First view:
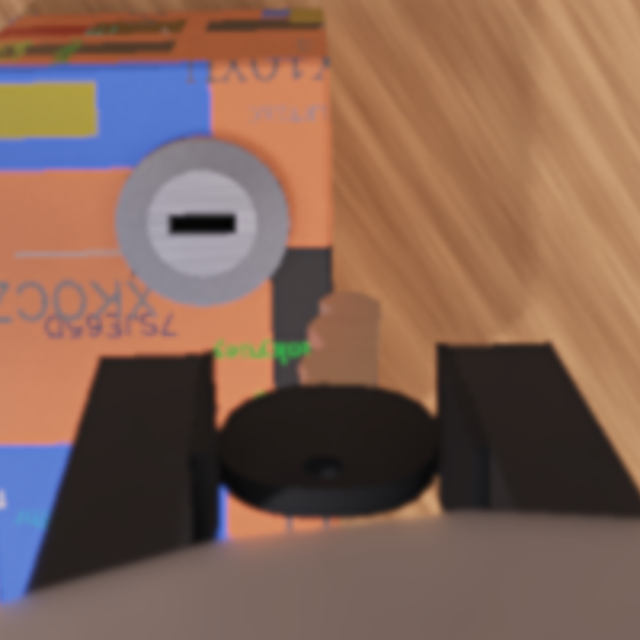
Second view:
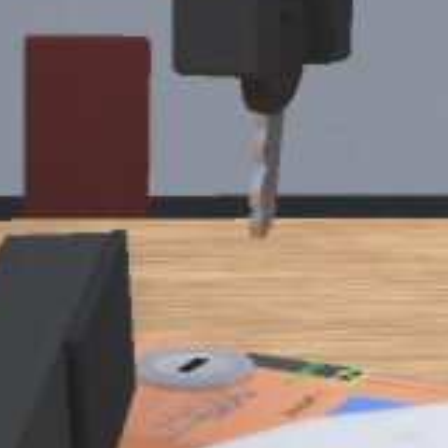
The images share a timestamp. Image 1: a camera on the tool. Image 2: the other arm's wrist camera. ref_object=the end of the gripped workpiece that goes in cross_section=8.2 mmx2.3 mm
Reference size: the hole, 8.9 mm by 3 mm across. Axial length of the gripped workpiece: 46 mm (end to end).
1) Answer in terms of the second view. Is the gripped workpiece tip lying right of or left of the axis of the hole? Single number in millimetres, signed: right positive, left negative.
11.8

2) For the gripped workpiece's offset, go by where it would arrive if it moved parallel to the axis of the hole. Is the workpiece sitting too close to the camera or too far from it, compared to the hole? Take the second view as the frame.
Too far

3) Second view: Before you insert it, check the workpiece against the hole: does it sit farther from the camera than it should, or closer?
Farther

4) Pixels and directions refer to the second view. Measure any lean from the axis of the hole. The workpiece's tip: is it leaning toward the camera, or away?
away

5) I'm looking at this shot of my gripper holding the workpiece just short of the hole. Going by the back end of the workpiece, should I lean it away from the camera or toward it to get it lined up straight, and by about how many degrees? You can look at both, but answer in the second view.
Away from the camera, 7°

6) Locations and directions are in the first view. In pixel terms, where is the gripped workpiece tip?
(347, 299)

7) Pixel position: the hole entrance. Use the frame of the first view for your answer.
(202, 224)

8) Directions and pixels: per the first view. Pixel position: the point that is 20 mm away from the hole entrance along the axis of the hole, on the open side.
(192, 267)

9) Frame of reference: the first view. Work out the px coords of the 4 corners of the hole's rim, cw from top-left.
(167, 213), (235, 212), (236, 234), (168, 235)

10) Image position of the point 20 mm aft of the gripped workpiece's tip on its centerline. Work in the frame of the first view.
(337, 375)

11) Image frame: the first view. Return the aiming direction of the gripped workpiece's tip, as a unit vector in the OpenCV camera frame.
[0.09, -0.36, 0.93]

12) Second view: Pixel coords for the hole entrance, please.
(192, 365)

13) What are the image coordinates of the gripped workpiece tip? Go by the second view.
(258, 236)

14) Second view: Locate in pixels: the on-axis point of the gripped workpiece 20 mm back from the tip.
(267, 136)

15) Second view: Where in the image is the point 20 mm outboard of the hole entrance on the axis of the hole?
(194, 258)

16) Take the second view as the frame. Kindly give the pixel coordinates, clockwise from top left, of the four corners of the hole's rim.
(174, 370), (196, 357), (211, 359), (188, 372)

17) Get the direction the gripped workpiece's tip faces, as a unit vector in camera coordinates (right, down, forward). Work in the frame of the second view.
[-0.10, 0.96, 0.26]

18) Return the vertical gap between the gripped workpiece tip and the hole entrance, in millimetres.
20.9 mm

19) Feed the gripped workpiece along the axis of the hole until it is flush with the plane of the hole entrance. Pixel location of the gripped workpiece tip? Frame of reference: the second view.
(256, 342)

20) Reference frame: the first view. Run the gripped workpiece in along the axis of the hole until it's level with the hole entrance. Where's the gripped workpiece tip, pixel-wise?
(343, 251)

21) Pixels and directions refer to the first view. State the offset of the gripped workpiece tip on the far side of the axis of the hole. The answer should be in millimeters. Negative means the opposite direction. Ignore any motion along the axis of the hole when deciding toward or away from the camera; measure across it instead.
2.6

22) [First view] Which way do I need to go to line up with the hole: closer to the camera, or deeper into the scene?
Closer to the camera.
